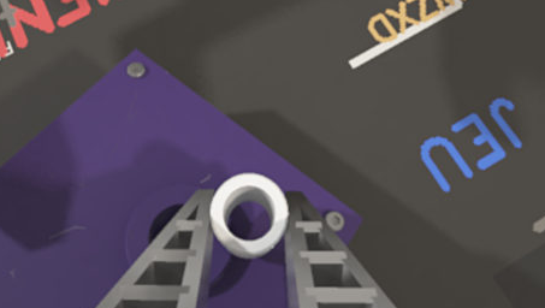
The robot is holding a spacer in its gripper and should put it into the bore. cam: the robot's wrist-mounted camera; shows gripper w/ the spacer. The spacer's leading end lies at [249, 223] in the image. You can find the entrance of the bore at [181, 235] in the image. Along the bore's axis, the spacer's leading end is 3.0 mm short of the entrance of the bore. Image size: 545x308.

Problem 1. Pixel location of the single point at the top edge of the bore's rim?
[183, 203]
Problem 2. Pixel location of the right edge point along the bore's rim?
[213, 236]
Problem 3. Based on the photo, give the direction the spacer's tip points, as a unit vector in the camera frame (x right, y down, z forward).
[-0.01, 0.41, 0.91]
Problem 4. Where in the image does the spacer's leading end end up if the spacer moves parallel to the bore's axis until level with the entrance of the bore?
[247, 227]
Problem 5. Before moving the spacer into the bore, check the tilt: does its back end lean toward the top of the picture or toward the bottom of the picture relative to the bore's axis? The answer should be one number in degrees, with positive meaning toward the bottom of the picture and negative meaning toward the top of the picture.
10.4
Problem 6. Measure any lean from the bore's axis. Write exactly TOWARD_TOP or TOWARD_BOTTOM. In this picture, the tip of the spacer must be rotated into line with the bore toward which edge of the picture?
TOWARD_BOTTOM
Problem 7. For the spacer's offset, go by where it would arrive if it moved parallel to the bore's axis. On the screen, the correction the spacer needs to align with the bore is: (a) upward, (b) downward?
(b) downward
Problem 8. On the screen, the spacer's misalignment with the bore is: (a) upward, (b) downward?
(a) upward
